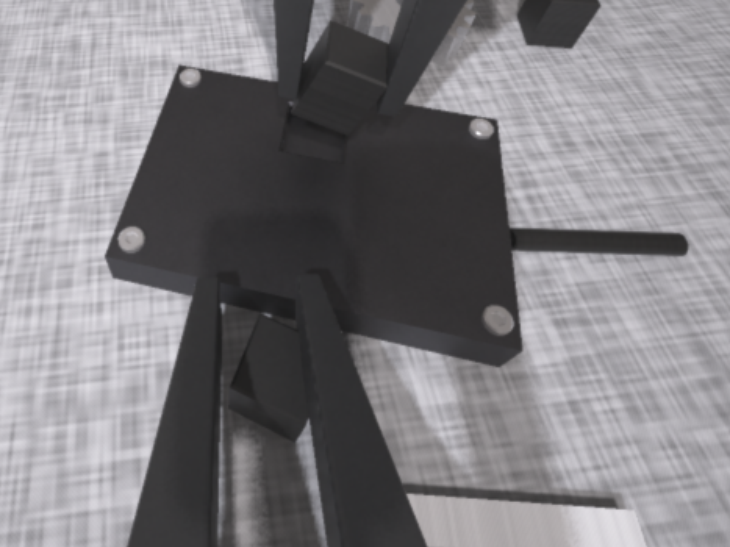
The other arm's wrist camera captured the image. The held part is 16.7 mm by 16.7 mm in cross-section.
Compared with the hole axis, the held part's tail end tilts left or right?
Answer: right
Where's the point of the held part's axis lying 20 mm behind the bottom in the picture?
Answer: (354, 57)
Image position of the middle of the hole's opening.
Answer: (315, 131)
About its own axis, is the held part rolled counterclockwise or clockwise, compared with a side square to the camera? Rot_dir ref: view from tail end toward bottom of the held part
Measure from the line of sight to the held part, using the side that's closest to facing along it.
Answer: counterclockwise
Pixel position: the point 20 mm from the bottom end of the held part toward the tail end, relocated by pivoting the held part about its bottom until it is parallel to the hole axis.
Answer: (332, 54)
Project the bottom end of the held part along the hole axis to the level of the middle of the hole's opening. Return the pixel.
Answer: (315, 131)
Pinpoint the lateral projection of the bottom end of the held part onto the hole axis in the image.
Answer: (321, 103)
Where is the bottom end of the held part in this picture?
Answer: (321, 103)
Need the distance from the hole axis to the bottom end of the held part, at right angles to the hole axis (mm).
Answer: 0.2 mm
